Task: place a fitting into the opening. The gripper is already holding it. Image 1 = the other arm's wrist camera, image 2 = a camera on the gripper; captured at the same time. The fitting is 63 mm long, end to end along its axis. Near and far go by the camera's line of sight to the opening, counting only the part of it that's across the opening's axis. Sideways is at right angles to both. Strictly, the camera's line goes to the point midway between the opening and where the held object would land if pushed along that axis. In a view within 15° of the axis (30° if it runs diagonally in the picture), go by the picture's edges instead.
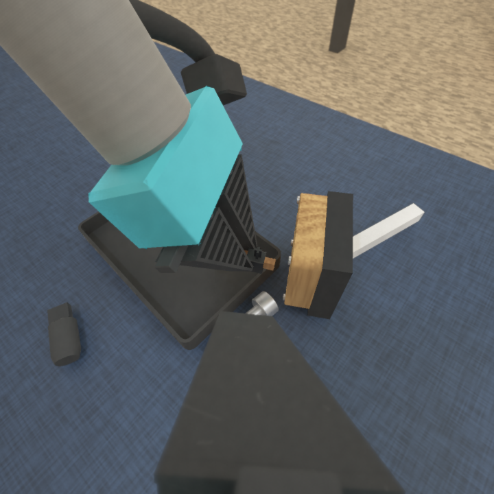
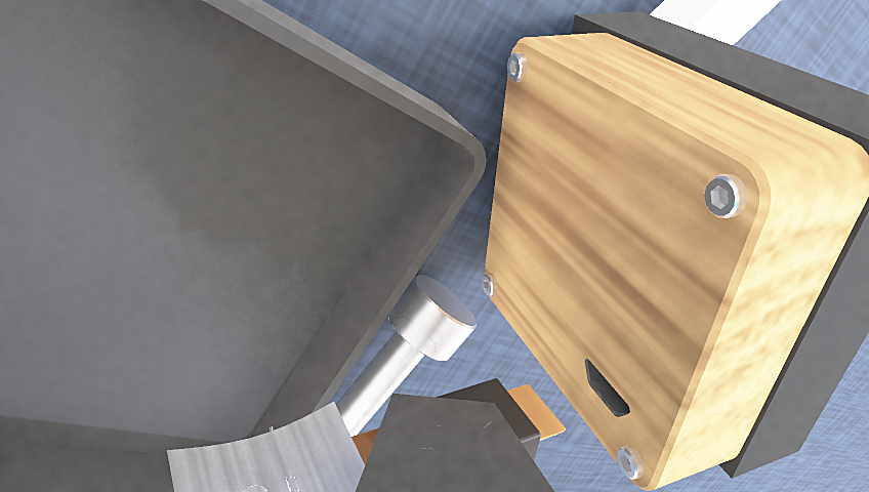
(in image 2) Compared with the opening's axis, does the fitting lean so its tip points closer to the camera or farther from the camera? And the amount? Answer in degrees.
farther, 5°

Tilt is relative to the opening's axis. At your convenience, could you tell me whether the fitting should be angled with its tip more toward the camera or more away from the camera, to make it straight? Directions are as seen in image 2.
Toward

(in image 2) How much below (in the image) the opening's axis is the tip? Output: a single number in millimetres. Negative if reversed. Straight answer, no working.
0.4

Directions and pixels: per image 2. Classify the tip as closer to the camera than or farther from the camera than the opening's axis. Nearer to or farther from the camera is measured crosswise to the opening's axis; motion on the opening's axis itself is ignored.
farther

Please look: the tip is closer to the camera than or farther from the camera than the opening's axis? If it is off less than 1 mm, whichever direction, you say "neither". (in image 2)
farther

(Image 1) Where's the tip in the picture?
(274, 265)

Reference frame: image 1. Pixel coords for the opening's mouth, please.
(290, 260)

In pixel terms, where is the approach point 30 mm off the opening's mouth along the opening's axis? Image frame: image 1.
(247, 254)

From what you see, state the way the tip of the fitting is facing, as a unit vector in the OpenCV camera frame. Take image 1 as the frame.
[0.97, 0.23, -0.12]

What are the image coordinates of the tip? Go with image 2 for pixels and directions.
(544, 411)

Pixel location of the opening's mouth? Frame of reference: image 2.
(604, 390)

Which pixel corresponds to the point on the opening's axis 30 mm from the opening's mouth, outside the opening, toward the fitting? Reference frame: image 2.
(457, 436)

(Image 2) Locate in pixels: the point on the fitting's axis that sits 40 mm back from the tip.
(341, 484)

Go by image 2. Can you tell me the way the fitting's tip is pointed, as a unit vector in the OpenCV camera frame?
[0.88, -0.17, 0.44]

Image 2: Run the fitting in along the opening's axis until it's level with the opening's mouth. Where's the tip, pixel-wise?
(591, 397)

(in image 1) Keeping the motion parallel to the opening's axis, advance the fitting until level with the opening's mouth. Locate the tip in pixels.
(289, 268)
